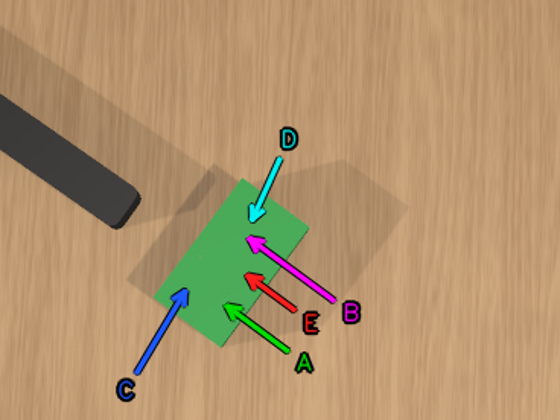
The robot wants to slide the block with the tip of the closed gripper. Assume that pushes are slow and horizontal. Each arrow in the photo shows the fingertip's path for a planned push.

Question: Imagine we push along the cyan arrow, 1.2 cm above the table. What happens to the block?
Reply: It slides along with almost no turn.
